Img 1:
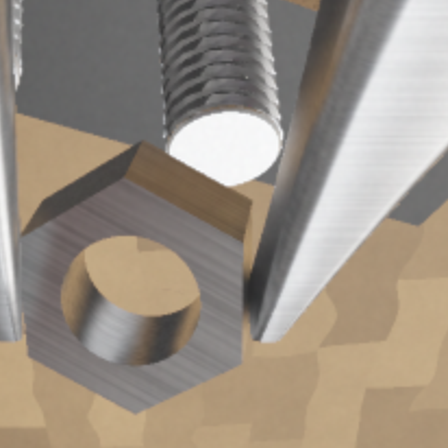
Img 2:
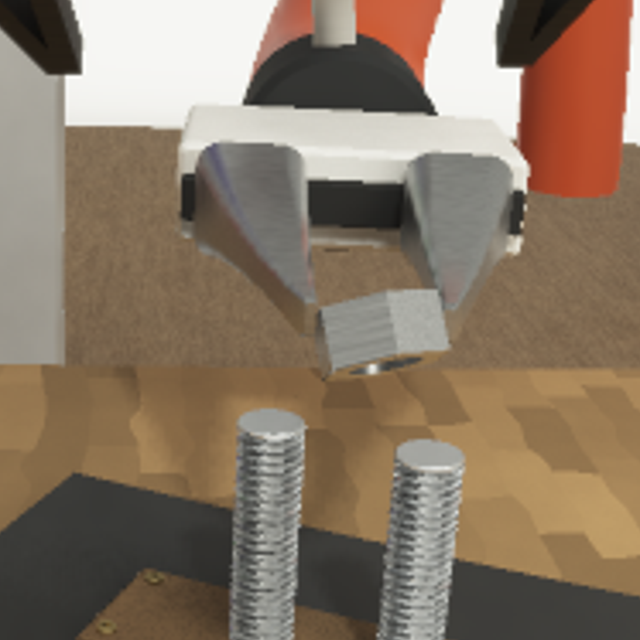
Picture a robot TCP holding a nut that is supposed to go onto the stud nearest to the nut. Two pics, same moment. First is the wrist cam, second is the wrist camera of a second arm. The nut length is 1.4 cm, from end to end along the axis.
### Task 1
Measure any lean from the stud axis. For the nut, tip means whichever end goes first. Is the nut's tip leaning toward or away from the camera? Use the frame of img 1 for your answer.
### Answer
It's leaning away from the camera.
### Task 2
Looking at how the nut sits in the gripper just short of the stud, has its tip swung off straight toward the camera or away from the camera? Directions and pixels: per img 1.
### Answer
Its tip has swung 32° away from the camera.
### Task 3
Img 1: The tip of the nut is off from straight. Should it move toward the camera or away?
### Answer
toward
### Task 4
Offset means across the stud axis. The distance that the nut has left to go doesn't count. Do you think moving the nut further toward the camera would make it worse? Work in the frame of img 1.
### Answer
Yes
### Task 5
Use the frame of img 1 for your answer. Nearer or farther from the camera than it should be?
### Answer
nearer
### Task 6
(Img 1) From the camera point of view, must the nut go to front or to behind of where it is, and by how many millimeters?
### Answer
To behind, 4.2 mm
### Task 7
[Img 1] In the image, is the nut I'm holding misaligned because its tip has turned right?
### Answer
Yes
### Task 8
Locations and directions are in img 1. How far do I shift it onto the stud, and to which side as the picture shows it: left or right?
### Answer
10.5 mm to the right
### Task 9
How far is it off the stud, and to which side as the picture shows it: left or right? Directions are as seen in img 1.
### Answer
10.5 mm to the left
